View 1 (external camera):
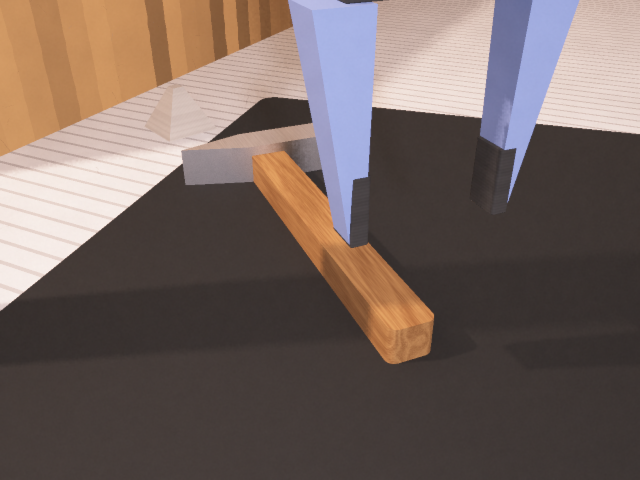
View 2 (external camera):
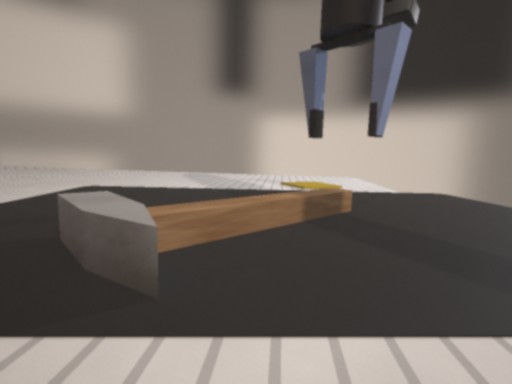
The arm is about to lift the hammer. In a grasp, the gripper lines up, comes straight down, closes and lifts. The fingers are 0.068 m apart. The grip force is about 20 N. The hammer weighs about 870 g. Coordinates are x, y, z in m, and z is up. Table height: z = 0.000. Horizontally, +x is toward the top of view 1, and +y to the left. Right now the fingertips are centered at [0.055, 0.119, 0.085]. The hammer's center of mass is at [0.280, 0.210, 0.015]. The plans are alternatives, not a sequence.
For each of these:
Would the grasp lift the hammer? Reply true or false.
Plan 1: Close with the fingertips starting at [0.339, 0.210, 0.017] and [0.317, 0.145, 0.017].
false
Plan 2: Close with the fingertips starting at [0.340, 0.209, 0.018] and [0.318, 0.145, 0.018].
false
